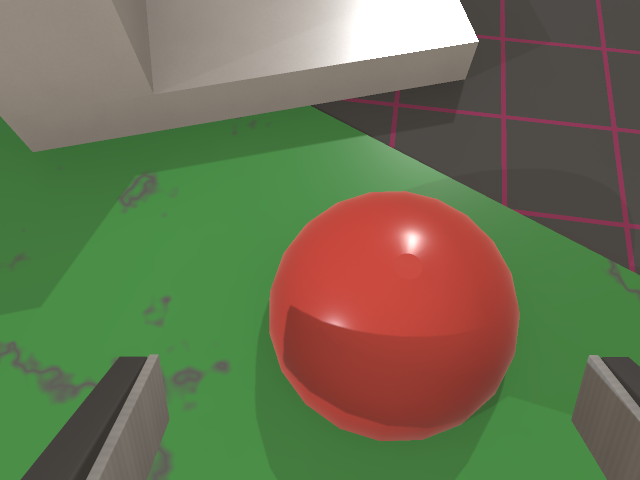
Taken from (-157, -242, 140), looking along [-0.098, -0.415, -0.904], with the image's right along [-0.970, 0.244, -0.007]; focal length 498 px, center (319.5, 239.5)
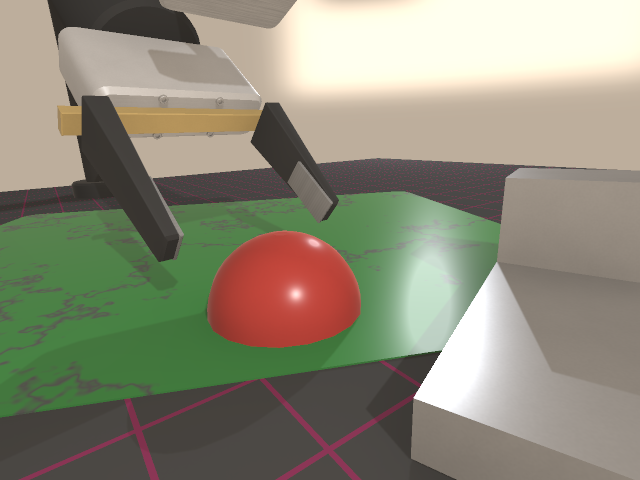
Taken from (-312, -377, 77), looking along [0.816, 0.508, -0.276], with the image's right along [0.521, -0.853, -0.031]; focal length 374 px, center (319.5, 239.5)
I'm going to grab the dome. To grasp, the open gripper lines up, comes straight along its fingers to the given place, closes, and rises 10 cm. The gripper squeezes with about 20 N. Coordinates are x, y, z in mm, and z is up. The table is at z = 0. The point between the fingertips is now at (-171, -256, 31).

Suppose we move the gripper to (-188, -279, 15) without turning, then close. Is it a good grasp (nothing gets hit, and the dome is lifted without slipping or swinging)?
Yes
